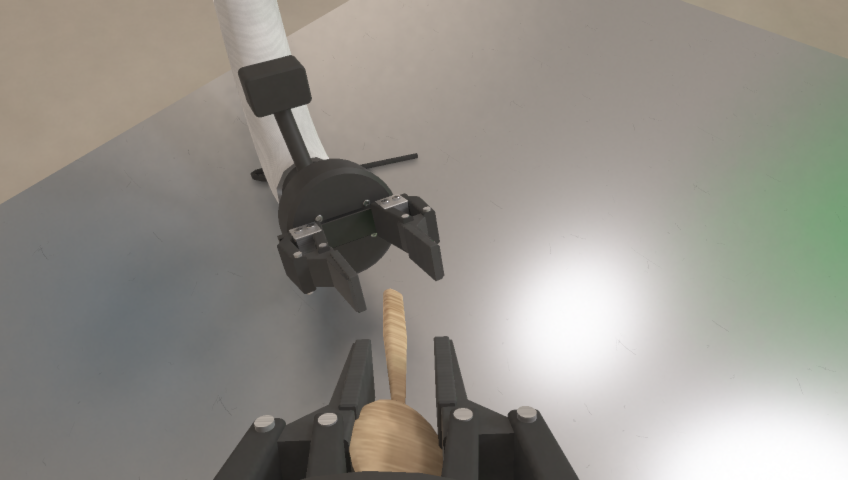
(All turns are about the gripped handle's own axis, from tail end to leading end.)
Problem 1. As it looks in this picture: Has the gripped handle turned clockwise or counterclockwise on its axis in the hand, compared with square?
Clockwise
